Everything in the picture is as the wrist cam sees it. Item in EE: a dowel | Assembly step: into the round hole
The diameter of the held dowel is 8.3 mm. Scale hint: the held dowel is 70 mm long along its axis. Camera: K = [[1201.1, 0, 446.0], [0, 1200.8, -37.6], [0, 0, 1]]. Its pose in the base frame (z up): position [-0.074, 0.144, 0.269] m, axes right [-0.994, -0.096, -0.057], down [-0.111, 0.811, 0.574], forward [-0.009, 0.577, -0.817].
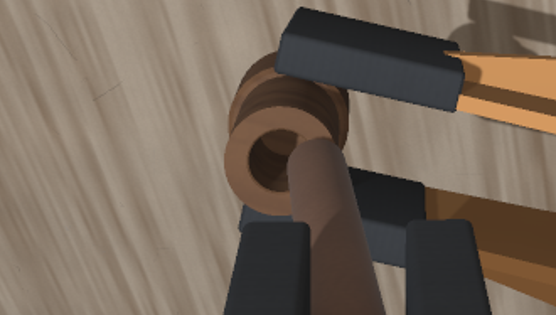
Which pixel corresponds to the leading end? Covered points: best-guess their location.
[316, 166]
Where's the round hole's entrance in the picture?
[280, 161]
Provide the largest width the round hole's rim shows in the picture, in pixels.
65 px
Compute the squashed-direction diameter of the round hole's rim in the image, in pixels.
62 px
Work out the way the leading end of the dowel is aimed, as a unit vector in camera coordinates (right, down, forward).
[-0.17, -0.17, 0.97]
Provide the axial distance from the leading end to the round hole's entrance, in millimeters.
2 mm
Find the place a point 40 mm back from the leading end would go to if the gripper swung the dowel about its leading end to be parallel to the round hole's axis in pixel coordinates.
[304, 278]
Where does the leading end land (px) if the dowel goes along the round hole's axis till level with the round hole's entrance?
[317, 162]
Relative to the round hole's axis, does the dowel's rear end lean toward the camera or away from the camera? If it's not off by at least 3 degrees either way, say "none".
none
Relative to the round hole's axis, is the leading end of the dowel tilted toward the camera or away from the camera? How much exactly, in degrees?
Toward, 1.3 degrees
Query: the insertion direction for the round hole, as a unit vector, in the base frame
[0.08, 0.47, -0.88]
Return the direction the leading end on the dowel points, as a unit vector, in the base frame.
[0.18, 0.44, -0.88]
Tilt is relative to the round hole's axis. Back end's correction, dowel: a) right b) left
b
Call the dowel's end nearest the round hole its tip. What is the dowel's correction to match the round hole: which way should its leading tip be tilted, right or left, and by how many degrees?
Right, 5.7 degrees
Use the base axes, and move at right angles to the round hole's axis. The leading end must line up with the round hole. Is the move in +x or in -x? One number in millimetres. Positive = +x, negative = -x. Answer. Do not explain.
5
